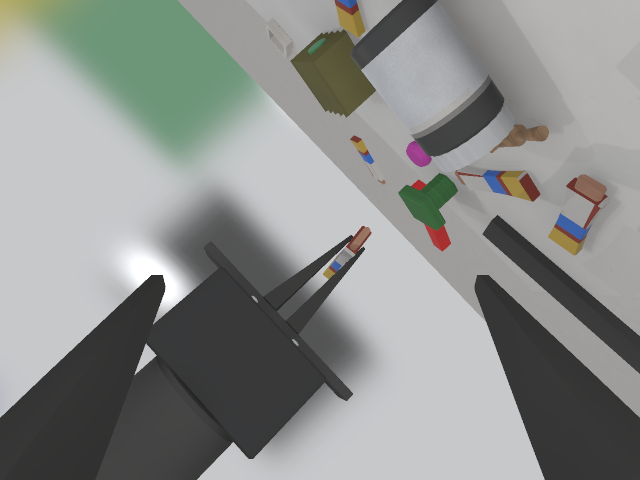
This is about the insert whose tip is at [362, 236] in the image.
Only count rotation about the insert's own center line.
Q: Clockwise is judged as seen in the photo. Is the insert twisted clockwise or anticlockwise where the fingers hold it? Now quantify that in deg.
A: 7.6 deg anticlockwise

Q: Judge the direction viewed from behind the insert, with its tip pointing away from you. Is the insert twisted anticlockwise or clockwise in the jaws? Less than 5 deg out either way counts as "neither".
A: Clockwise

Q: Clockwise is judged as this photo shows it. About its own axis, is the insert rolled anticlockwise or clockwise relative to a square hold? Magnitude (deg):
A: 7.6 deg anticlockwise

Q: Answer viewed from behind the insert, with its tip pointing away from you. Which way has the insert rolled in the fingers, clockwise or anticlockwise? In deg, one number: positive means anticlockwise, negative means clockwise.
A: -7.6
